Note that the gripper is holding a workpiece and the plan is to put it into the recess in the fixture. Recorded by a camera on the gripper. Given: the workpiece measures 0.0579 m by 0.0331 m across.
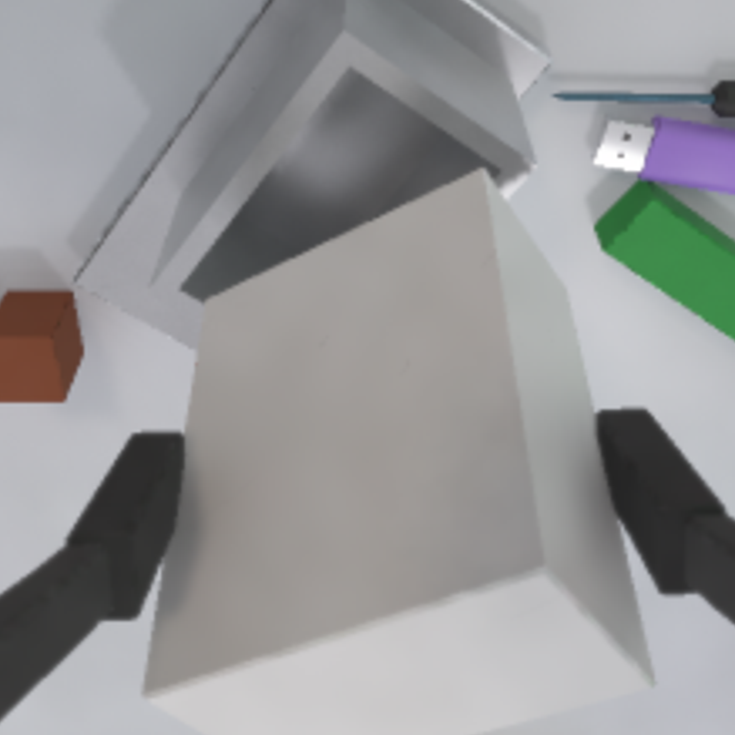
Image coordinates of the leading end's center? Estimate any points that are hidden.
(385, 292)

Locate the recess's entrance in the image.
(334, 232)

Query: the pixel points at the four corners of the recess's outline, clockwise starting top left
(349, 65), (502, 170), (321, 371), (178, 289)

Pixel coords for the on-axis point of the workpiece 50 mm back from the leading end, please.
(392, 529)

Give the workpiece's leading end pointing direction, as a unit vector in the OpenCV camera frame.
[0.00, -0.65, 0.76]

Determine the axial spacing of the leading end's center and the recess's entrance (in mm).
19.5 mm

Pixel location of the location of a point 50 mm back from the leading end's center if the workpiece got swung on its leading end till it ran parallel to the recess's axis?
(388, 489)

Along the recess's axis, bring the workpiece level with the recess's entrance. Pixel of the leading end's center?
(384, 238)

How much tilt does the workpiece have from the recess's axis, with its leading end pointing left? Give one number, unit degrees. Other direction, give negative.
+1.1

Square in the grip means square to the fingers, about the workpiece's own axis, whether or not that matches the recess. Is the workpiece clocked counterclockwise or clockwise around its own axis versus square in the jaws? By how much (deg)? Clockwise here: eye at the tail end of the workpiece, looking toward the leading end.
counterclockwise, 29.1°

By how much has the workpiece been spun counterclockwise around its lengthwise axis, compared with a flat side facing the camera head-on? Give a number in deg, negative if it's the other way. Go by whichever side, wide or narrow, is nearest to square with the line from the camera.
+29.9

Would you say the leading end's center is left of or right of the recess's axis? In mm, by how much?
right, 10.1 mm

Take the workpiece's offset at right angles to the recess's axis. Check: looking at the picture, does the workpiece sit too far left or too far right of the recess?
Too far right

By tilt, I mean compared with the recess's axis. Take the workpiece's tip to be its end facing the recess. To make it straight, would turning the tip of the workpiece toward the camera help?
No

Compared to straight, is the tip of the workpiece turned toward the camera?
Yes

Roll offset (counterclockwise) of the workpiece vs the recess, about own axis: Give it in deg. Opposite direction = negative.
-22.0

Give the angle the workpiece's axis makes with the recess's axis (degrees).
10.2°
